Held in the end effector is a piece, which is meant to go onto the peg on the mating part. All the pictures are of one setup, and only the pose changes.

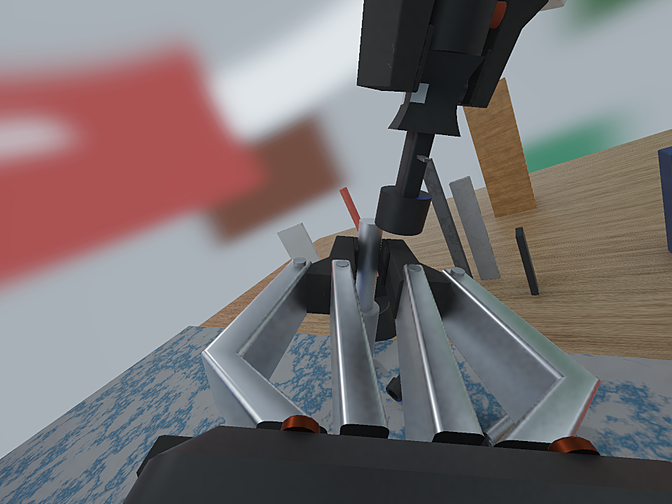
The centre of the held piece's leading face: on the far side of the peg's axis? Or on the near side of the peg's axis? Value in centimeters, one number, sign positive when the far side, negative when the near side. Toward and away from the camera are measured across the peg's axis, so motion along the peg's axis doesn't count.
-0.90
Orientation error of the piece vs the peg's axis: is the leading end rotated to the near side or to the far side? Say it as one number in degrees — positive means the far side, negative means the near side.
5
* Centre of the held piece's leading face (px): x=398, y=226
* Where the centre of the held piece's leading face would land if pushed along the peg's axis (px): x=397, y=229

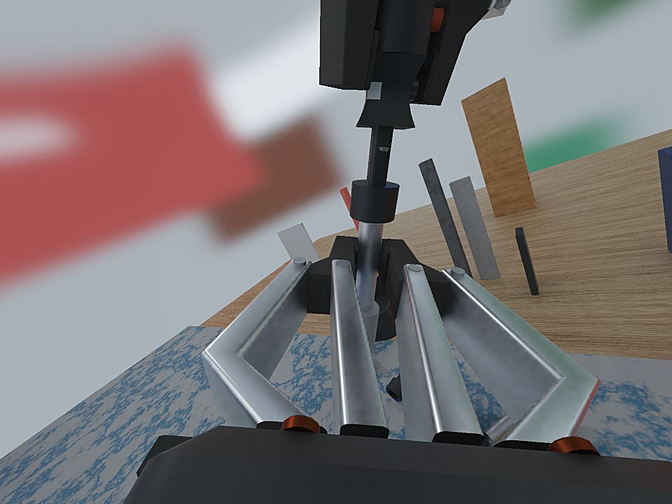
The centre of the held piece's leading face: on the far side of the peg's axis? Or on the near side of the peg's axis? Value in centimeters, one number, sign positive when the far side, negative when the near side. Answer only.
-0.36
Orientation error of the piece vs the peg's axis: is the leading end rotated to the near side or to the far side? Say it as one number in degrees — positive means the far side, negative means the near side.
3
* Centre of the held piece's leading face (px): x=371, y=216
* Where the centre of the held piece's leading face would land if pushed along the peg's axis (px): x=371, y=223

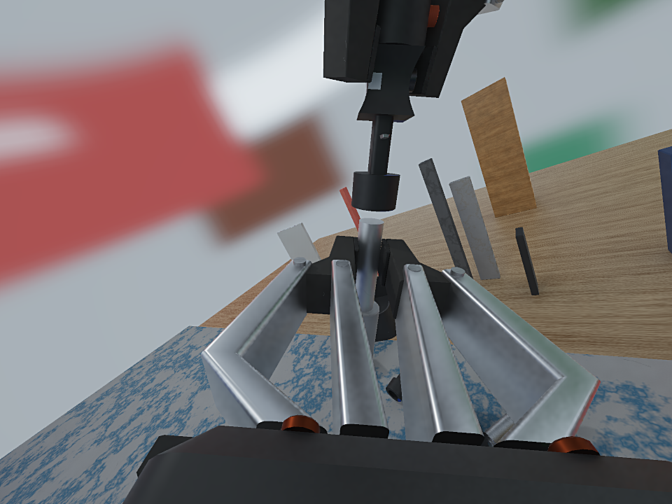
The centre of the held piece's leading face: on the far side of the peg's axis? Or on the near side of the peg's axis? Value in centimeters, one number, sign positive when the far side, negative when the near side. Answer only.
0.00
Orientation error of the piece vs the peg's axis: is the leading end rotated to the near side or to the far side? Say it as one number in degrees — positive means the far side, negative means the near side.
0
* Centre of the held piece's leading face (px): x=373, y=206
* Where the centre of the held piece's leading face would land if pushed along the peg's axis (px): x=371, y=221

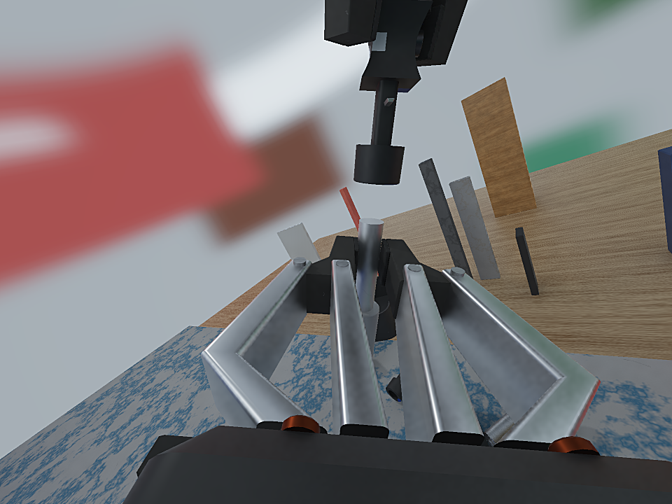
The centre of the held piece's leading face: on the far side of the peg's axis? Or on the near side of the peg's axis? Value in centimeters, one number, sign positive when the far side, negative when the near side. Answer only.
-0.01
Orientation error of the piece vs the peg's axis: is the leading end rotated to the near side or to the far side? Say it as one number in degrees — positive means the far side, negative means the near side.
1
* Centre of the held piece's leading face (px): x=376, y=182
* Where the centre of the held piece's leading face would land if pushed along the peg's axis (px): x=371, y=221

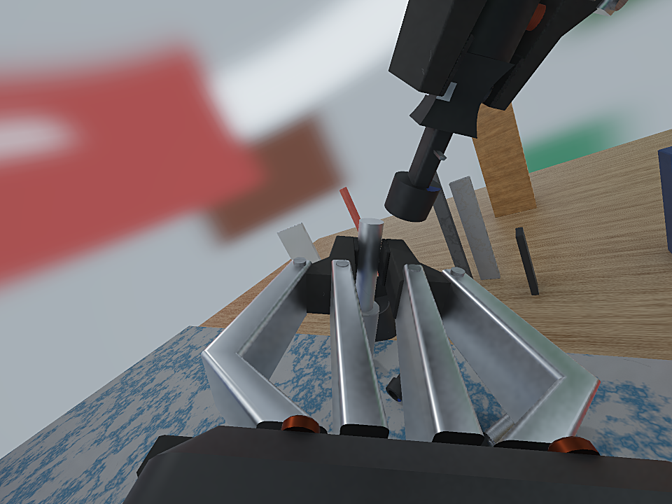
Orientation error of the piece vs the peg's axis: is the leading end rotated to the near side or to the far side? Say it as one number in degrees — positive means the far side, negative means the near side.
13
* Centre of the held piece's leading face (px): x=405, y=210
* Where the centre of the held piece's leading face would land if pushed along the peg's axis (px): x=403, y=222

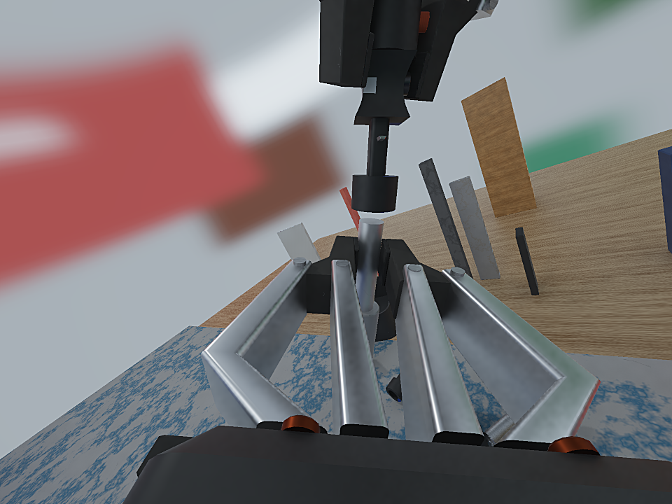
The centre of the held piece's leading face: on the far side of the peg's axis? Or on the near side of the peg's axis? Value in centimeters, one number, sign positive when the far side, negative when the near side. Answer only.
0.03
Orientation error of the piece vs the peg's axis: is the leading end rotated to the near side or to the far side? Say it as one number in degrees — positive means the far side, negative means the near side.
-2
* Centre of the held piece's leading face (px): x=373, y=208
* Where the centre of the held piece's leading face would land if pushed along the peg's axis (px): x=371, y=220

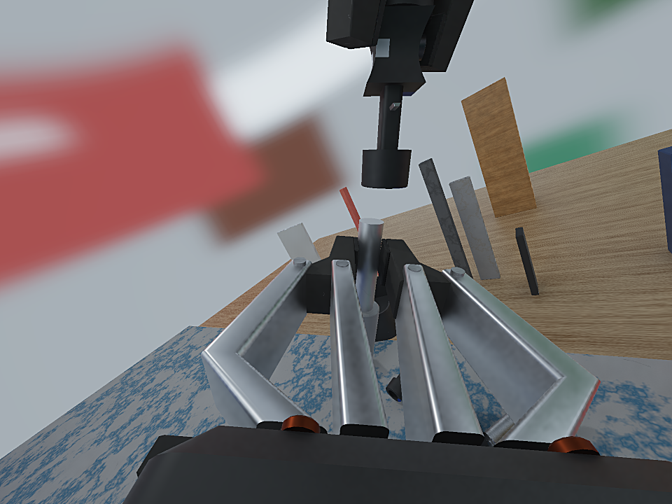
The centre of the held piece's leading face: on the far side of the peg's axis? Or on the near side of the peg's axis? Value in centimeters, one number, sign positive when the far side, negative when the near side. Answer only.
-0.02
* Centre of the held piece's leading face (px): x=384, y=185
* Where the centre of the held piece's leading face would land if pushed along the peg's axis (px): x=379, y=221

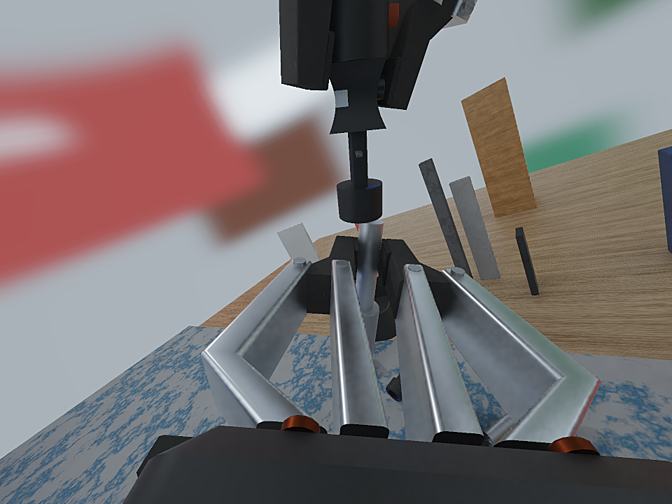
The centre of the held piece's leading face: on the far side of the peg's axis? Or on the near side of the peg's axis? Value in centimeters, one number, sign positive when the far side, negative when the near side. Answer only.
0.00
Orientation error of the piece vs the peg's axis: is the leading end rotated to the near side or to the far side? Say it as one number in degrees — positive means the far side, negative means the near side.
8
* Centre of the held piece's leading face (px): x=360, y=215
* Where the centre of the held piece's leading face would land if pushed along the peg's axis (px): x=360, y=220
